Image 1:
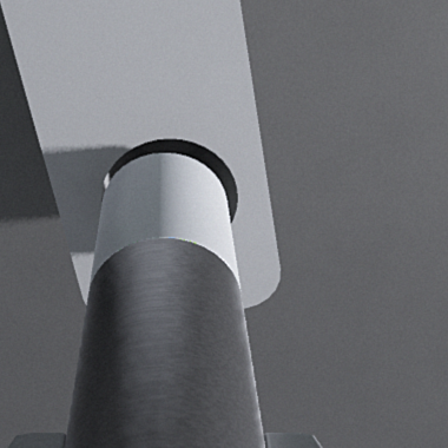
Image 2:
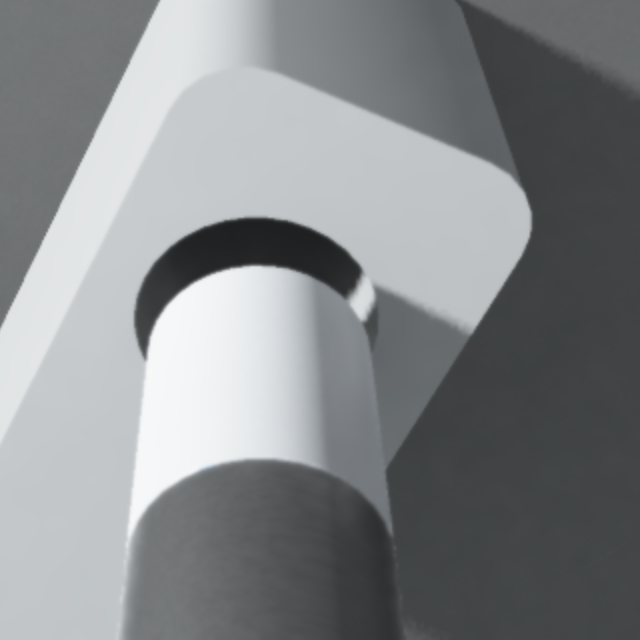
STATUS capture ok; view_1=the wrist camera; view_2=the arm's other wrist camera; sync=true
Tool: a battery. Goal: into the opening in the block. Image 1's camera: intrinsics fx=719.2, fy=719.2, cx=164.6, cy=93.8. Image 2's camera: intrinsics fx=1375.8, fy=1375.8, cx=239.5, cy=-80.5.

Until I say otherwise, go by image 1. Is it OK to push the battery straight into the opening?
Yes. It's lined up and straight, so push it straight in.
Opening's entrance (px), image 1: [169, 200]
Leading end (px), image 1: [164, 207]
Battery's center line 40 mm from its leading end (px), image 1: [164, 386]
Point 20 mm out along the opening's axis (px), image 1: [170, 269]
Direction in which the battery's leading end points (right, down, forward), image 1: [0.00, -0.38, 0.93]
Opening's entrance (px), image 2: [256, 322]
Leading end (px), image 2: [259, 357]
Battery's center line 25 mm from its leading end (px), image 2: [260, 566]
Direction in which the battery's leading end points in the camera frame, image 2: [0.01, -0.35, 0.94]
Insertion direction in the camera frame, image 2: [0.01, -0.35, 0.94]
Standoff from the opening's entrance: 3.8 mm
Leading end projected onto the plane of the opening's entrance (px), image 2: [259, 332]
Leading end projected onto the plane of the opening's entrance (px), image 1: [164, 196]
